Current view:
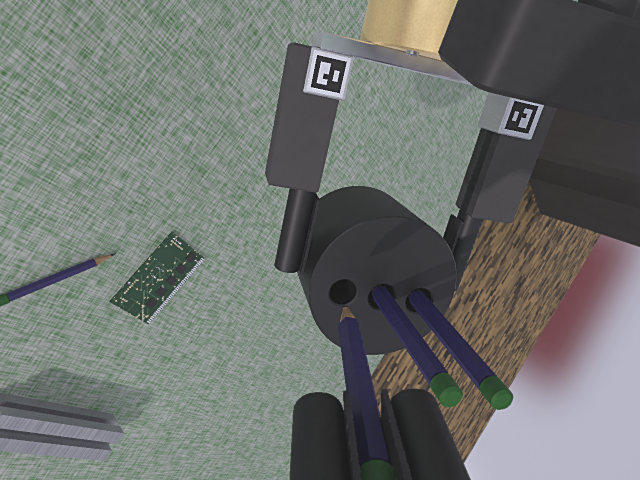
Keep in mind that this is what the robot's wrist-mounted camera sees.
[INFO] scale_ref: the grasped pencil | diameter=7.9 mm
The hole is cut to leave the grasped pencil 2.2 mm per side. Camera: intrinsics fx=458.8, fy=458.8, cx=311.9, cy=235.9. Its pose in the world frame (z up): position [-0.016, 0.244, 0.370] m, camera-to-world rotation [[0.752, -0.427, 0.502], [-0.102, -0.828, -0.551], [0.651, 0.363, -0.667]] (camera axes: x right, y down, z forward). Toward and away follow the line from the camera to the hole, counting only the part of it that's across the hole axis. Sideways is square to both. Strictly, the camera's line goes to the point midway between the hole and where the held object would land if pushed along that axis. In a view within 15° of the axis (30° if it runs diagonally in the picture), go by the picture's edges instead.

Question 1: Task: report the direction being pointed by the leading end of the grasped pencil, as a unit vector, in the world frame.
[0.59, -0.30, -0.75]
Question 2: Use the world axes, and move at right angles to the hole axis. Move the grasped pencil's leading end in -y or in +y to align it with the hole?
-y
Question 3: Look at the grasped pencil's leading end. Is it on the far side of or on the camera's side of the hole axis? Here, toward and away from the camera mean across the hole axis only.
Camera's side
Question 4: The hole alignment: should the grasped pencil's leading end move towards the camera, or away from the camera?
Away
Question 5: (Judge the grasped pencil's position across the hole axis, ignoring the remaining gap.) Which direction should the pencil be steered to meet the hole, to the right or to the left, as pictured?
It should be steered to the right.
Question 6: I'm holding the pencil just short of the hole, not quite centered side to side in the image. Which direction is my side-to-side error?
Leftward.
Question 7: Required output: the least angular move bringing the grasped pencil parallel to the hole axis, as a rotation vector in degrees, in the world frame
[6, 9, 1]
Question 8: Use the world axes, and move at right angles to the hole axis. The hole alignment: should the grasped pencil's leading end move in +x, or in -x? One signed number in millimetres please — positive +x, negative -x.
3.4
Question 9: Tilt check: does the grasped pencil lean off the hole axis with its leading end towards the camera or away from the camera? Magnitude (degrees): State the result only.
8° away
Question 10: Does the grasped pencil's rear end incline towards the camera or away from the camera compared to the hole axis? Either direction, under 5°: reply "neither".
Towards
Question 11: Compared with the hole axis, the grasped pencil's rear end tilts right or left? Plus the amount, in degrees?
7° left
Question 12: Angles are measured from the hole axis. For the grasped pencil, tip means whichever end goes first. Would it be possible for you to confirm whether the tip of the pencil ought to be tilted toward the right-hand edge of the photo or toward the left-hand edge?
It ought to be tilted toward the left-hand edge.
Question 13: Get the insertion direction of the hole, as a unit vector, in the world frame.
[0.47, -0.21, -0.85]
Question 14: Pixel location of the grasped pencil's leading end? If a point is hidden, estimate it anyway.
[345, 305]
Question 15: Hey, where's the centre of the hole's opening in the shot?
[343, 292]
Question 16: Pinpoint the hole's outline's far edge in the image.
[349, 303]
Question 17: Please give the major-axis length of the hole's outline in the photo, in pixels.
28
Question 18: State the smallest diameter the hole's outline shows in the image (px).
24
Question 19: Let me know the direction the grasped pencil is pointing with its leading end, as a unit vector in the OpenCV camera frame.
[-0.01, -0.27, 0.96]
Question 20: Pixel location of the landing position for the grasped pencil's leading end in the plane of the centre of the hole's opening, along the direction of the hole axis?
[329, 273]
